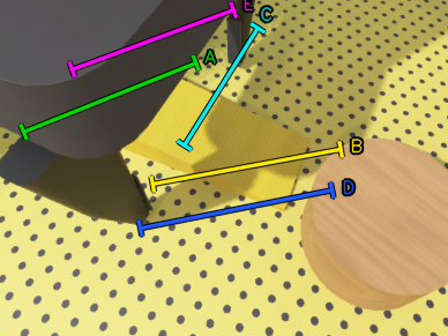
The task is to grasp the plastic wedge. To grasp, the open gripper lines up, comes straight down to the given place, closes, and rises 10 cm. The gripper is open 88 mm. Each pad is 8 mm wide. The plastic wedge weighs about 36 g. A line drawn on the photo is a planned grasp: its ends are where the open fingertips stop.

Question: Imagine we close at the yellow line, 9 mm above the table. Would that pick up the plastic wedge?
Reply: No.
